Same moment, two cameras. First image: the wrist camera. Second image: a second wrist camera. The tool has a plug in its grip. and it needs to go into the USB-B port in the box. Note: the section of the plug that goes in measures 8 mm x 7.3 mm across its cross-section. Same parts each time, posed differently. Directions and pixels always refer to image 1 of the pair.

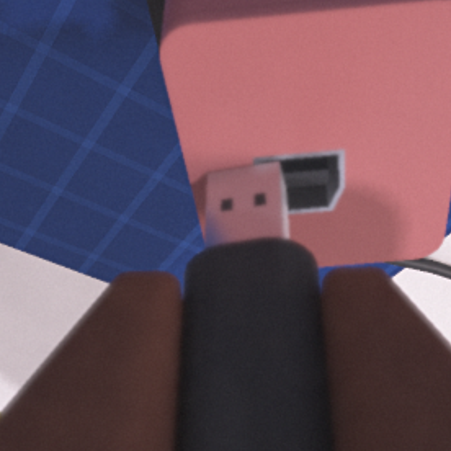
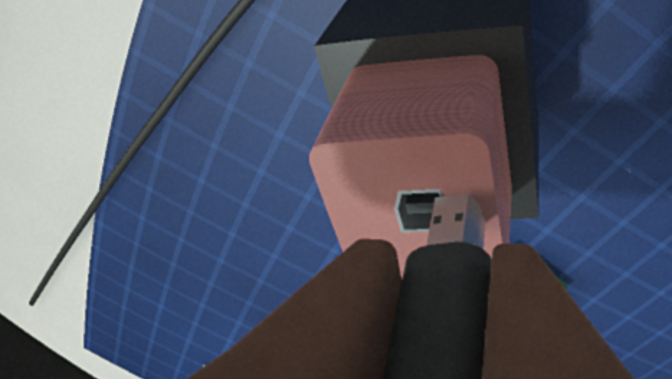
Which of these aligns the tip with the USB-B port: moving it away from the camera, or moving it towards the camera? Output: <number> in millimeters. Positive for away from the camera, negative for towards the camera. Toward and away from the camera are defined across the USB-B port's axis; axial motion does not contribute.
-0.2
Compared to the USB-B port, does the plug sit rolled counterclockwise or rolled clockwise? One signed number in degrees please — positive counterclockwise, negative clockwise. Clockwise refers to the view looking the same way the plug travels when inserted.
6
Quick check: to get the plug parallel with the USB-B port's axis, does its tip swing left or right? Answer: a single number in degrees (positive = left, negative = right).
0
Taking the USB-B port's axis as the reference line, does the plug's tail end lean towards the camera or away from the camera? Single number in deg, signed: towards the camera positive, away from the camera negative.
1
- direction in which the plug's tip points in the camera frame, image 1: [-0.03, -0.77, 0.64]

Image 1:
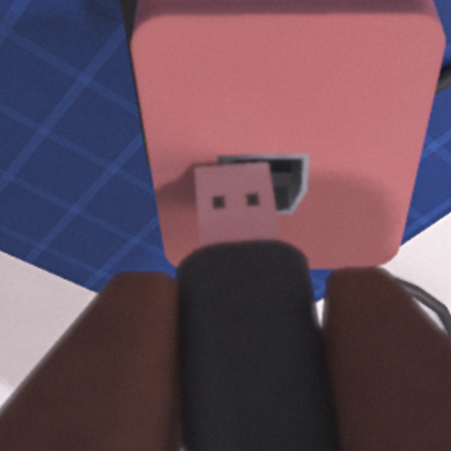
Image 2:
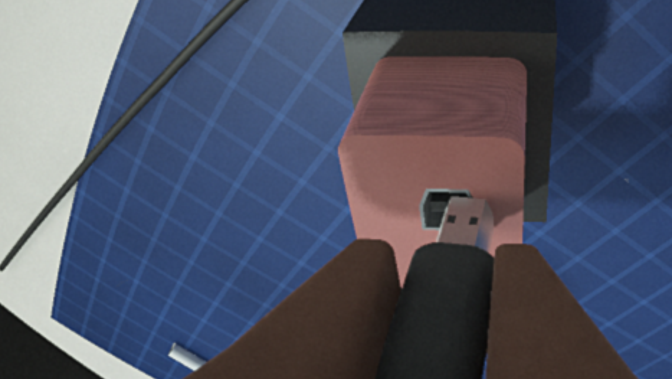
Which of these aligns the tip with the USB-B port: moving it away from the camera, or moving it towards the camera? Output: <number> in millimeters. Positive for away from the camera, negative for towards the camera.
0.2
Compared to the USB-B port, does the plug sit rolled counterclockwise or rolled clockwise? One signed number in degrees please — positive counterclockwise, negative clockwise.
0
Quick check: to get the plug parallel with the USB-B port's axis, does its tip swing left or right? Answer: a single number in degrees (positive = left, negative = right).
-5
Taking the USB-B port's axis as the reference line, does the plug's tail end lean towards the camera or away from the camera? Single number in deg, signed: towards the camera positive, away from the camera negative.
-1
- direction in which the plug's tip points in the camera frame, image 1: [-0.12, -0.78, 0.61]

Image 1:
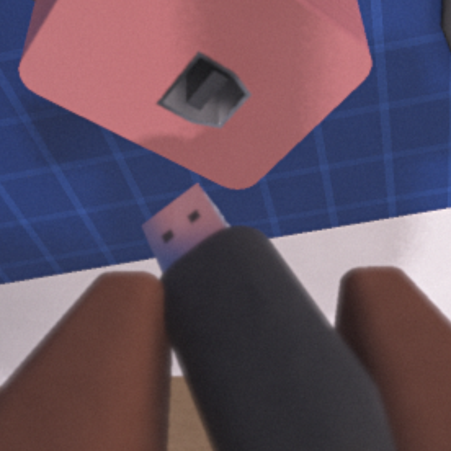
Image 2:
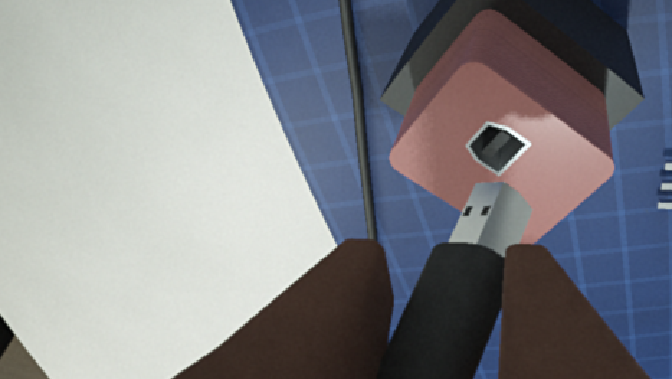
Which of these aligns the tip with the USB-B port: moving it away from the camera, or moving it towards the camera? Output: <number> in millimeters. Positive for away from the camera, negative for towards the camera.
-3.8
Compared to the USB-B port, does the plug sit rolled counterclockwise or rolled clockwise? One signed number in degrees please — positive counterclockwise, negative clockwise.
-24
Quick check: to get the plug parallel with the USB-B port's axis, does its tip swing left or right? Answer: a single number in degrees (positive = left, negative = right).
-15
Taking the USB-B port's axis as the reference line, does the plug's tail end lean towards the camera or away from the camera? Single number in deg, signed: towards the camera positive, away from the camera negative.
21
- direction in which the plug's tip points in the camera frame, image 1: [-0.34, -0.51, 0.79]

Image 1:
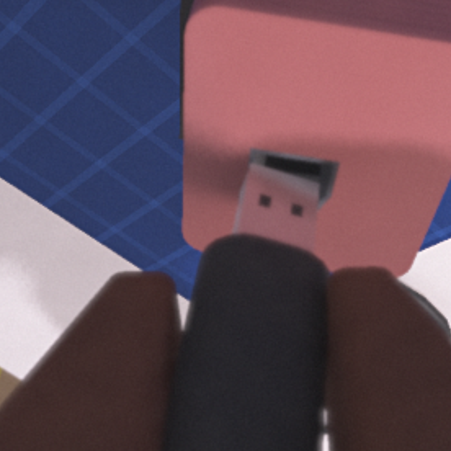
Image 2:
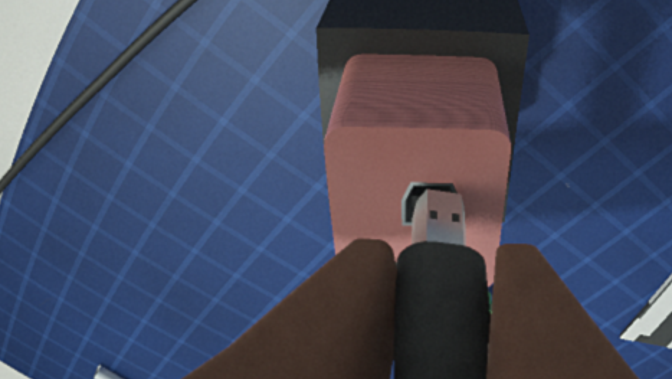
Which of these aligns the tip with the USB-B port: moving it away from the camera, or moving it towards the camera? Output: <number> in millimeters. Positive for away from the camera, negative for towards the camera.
-0.7
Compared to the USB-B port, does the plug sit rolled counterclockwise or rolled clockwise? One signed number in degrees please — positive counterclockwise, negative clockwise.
-10
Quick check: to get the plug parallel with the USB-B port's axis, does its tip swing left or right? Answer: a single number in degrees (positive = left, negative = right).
0
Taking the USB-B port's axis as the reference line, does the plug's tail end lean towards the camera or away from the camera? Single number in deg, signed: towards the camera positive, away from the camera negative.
6
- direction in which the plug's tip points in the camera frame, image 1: [0.10, -0.72, 0.68]

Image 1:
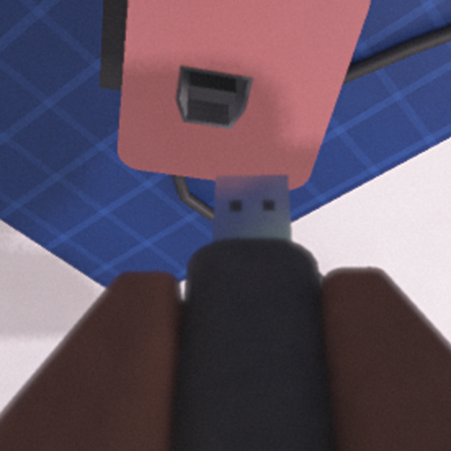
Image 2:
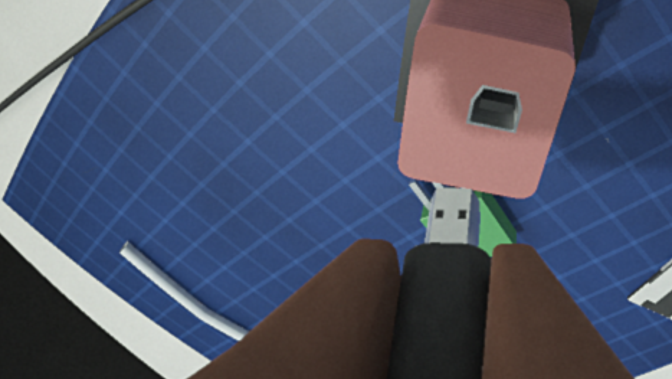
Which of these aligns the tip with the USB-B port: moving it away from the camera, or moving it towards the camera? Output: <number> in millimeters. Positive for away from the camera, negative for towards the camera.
3.4
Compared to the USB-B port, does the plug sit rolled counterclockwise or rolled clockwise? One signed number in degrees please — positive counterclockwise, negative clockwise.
12
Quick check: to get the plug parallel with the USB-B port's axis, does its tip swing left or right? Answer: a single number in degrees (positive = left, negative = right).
1
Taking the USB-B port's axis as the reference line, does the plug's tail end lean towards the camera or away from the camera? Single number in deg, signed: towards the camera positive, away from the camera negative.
6
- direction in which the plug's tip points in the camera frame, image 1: [-0.02, -0.69, 0.72]
